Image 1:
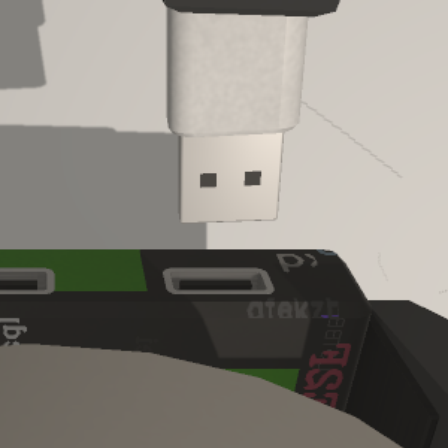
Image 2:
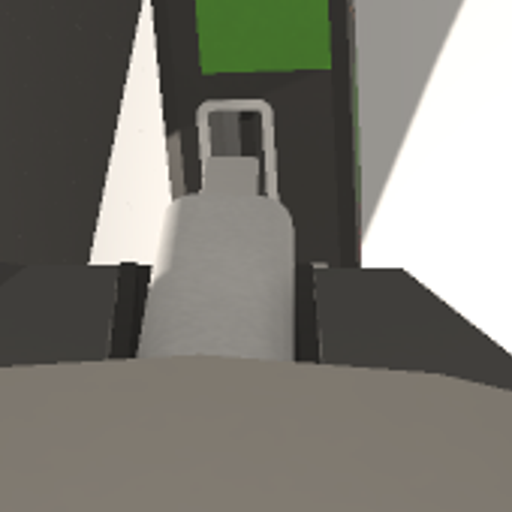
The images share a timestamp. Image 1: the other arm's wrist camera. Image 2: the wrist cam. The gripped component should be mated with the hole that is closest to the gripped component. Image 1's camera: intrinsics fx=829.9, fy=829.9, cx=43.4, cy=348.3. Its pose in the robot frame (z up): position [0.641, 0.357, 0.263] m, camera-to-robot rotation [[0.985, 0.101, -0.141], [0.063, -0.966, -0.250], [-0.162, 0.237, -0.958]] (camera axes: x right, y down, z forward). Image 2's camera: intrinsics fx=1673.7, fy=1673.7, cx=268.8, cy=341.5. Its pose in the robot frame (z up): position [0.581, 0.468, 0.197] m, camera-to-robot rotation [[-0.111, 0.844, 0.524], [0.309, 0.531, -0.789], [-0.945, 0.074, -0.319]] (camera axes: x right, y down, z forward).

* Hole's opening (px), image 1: (217, 281)
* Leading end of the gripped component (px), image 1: (226, 215)
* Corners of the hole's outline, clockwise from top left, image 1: (169, 272), (259, 272), (267, 290), (174, 290)
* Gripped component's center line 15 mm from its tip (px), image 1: (231, 97)
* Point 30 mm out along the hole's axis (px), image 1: (249, 52)
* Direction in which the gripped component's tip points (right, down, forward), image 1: [0.08, 0.84, 0.54]
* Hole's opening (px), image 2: (239, 172)
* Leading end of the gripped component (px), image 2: (231, 221)
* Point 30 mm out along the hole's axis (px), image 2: (211, 346)
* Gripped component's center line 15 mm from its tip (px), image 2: (225, 296)
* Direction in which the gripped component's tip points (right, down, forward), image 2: [0.01, -0.45, 0.89]
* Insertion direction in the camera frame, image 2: [0.05, -0.52, 0.85]
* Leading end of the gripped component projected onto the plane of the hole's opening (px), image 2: (239, 172)
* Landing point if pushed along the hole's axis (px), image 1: (217, 281)

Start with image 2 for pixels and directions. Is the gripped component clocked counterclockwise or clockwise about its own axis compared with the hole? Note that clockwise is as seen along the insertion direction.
Clockwise

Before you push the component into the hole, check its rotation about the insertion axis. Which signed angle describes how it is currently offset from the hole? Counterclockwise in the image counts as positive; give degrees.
-5°

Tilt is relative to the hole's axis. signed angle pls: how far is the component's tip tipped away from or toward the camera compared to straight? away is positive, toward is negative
+5°

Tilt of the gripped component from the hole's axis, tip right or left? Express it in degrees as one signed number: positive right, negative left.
-2

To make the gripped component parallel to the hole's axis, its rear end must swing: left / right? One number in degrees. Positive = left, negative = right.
+2

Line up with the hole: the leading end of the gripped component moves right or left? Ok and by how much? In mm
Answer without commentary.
0.0 mm

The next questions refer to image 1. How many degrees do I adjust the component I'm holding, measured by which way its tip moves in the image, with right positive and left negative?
-5°

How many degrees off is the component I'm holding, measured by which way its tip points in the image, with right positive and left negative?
5°
